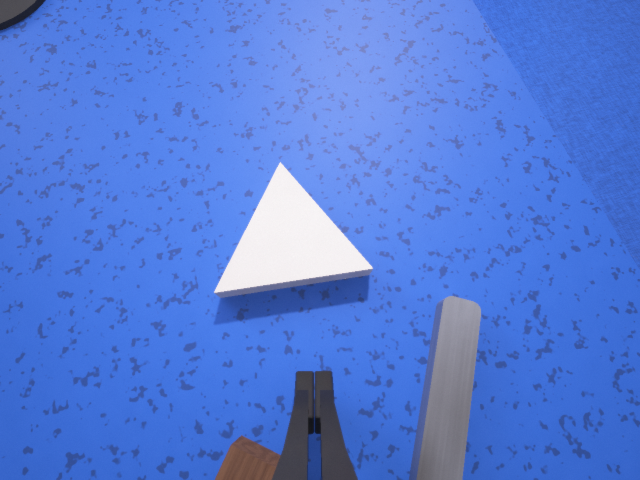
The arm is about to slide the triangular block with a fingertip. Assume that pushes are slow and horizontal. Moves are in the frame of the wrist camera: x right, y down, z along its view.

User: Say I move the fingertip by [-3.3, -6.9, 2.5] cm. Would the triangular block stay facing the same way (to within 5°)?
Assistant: No
